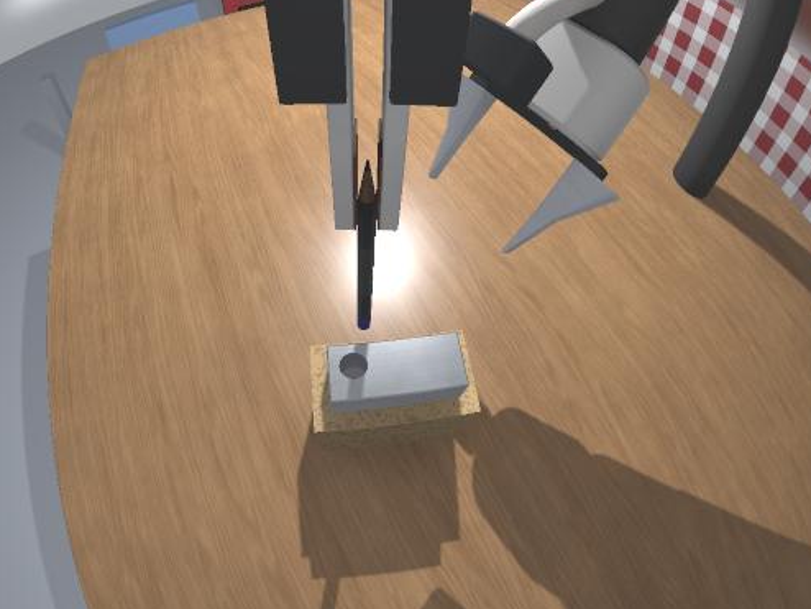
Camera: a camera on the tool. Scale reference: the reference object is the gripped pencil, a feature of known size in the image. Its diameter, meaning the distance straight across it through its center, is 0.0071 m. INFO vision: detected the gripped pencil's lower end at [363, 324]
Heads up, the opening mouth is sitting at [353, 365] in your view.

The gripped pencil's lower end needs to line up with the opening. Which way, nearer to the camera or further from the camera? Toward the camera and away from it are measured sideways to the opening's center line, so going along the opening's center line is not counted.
nearer
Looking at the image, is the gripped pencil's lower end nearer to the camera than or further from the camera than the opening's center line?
further
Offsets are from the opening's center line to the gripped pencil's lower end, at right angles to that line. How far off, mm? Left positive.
-5.0 mm
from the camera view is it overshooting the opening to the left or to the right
to the right
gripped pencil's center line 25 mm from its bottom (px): [364, 302]
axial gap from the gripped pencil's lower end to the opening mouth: 0.2 mm
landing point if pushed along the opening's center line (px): [363, 325]
